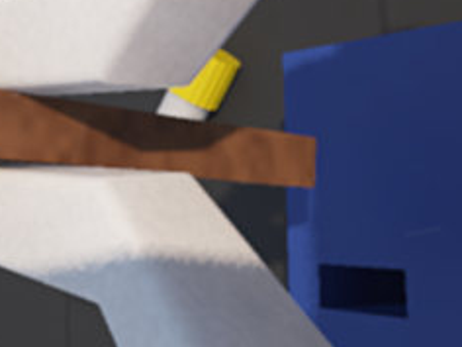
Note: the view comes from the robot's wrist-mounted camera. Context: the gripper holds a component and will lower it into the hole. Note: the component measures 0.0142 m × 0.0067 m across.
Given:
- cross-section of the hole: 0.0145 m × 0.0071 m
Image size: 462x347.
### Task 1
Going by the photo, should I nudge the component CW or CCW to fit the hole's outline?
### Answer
Nudge it 4° CCW.

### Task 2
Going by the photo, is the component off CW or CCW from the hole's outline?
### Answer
It's off 4° CW.

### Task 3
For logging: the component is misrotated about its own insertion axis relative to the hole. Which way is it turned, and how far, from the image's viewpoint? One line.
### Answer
clockwise 4 degrees

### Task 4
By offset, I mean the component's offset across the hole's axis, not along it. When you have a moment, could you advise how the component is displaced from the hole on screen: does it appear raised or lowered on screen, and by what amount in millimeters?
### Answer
Raised, 18.1 mm

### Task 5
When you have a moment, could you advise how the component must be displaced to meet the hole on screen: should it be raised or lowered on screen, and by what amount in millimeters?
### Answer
Lowered, 18.1 mm

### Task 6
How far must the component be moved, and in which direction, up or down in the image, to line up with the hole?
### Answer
18.1 mm down
